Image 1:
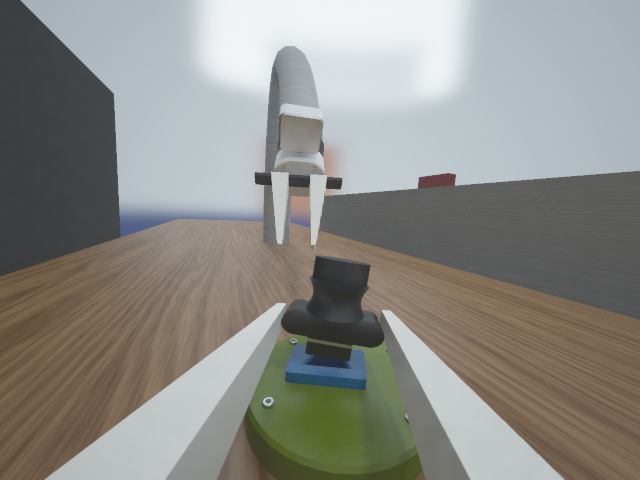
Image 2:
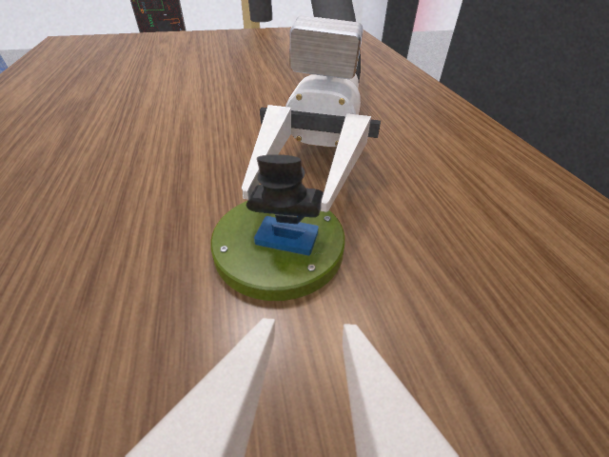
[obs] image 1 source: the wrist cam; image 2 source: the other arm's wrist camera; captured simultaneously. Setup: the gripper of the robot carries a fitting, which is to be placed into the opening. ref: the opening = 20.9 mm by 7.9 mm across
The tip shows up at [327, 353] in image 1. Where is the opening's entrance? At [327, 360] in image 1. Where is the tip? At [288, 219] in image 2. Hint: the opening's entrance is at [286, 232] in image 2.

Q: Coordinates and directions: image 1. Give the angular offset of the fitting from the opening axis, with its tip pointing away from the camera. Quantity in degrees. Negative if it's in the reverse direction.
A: -2
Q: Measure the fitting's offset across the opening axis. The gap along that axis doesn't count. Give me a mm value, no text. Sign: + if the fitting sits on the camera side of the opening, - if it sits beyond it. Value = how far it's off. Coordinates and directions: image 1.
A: 5
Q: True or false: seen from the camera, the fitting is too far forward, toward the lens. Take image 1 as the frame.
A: True
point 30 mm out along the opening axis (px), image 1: [330, 301]
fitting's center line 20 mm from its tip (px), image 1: [334, 312]
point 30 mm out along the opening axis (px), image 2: [285, 194]
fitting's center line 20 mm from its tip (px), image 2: [284, 194]
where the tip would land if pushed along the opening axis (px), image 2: [288, 227]
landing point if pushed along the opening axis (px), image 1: [326, 366]
